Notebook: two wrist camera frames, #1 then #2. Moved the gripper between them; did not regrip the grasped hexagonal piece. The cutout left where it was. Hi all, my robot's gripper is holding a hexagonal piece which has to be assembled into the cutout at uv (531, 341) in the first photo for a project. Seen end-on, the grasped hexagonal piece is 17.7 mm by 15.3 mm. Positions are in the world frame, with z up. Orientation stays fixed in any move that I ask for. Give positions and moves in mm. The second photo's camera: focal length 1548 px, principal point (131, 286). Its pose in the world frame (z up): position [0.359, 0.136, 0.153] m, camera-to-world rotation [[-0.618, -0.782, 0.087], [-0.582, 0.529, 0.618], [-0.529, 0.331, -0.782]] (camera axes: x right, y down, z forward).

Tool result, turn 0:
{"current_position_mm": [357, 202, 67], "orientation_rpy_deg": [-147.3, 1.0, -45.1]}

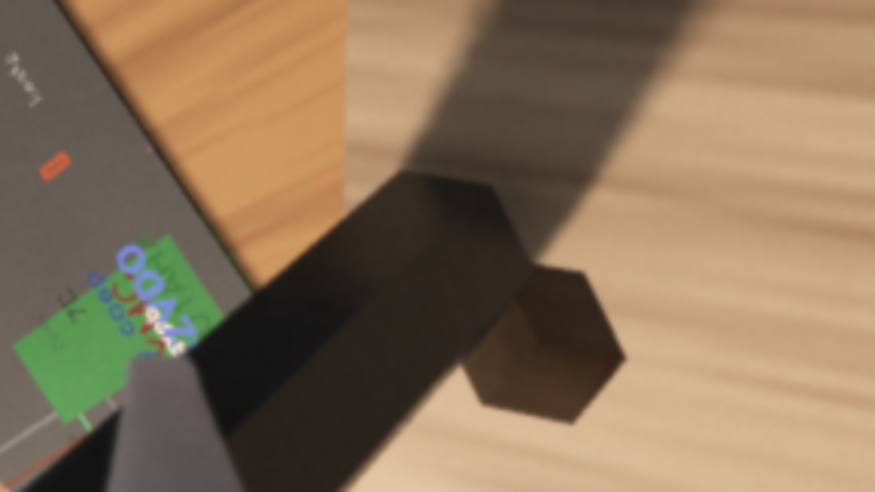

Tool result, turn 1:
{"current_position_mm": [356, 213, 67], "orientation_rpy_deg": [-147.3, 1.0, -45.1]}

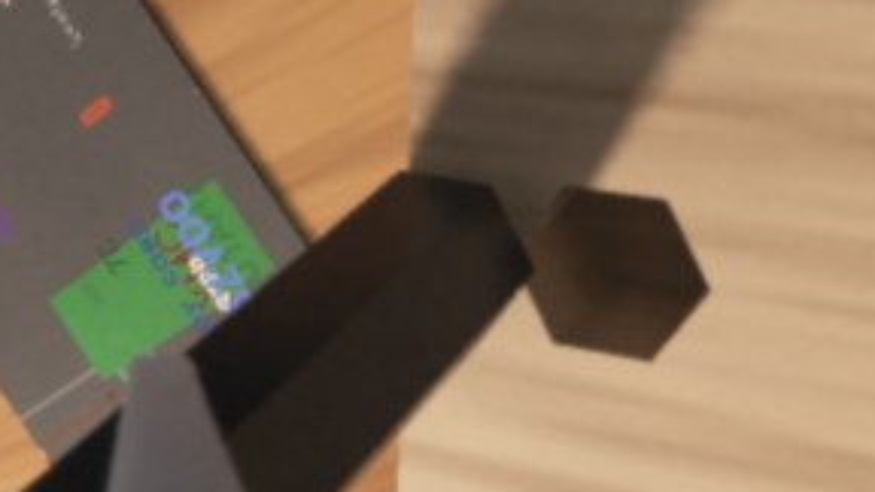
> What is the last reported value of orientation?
[-147.3, 1.0, -45.1]

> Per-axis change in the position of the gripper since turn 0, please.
[-1, 11, 0]
